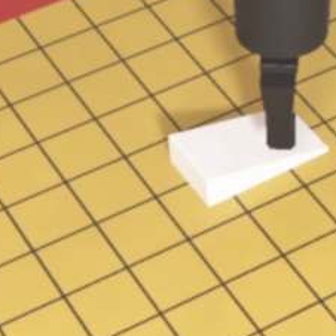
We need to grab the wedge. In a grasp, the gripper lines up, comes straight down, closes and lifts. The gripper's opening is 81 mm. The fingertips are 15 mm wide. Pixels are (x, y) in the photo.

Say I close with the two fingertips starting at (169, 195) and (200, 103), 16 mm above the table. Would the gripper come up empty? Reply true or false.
true
